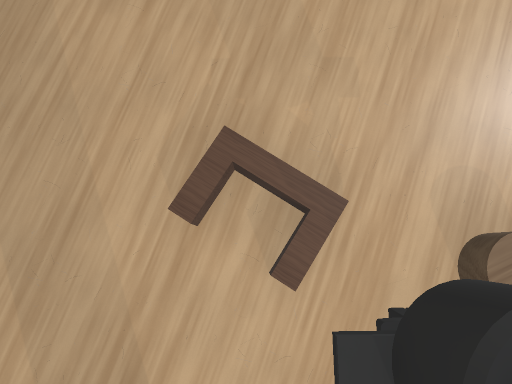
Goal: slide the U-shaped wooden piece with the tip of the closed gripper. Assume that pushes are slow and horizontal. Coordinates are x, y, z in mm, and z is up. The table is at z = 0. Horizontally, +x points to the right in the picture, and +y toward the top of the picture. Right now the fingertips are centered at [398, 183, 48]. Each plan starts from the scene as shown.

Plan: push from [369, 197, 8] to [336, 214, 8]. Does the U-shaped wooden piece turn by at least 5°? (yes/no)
yes

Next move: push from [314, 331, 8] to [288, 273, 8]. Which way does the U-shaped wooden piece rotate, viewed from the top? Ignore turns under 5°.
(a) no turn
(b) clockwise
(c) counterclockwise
c

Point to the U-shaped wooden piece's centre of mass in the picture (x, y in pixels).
[264, 197]

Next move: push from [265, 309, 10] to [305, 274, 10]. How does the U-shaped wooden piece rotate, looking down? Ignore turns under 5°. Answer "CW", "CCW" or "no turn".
no turn

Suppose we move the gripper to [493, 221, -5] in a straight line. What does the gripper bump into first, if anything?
The wooden cylinder

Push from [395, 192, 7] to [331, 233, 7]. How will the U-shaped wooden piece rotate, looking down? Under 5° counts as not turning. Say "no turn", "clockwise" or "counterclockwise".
clockwise
